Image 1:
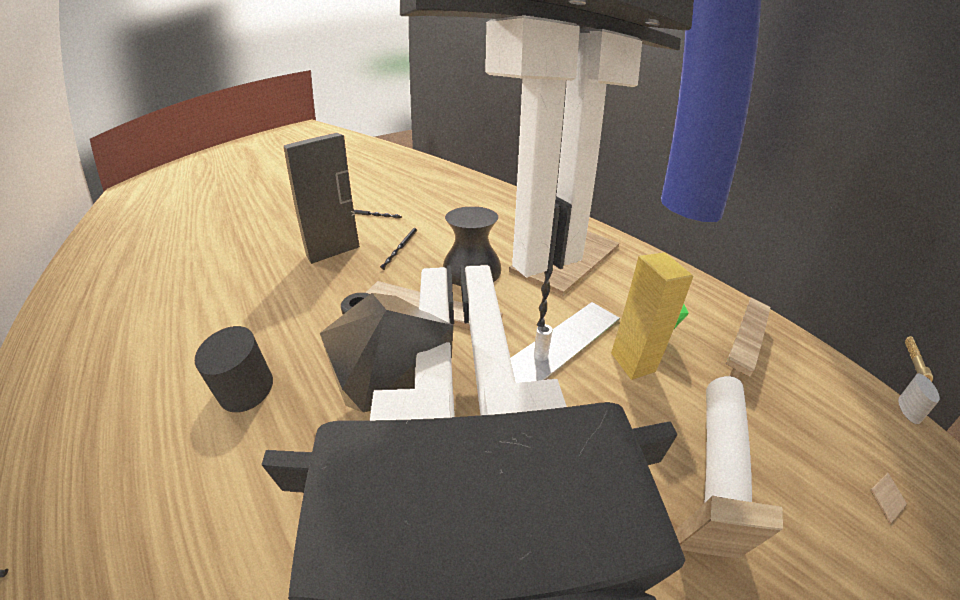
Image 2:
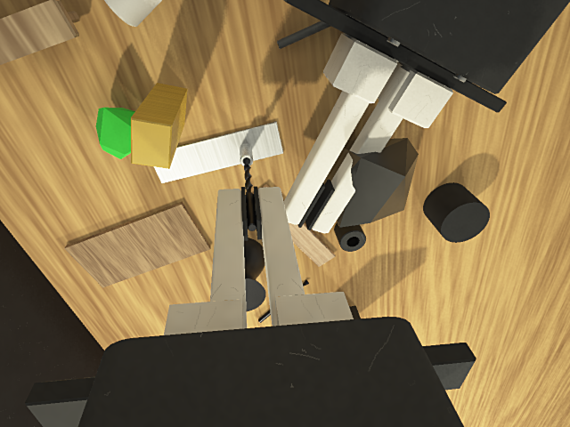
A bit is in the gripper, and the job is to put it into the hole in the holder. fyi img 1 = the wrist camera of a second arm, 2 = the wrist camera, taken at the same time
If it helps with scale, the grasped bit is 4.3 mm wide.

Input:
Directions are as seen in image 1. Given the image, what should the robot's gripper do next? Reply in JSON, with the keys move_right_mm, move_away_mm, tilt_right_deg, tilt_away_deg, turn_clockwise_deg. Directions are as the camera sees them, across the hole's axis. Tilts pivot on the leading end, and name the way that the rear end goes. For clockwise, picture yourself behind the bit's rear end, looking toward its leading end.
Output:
{"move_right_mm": 2.3, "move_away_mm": -2.2, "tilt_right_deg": 0, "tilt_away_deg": 0, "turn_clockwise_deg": 0}
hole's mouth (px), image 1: [544, 329]
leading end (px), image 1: [540, 325]
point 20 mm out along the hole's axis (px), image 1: [549, 295]
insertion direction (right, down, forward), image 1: [-0.02, 0.81, 0.59]
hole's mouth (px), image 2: [246, 161]
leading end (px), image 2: [247, 166]
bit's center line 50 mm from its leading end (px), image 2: [251, 212]
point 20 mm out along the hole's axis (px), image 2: [247, 176]
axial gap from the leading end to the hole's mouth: 0.1 mm
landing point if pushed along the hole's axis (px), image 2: [247, 165]
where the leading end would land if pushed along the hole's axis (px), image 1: [540, 325]
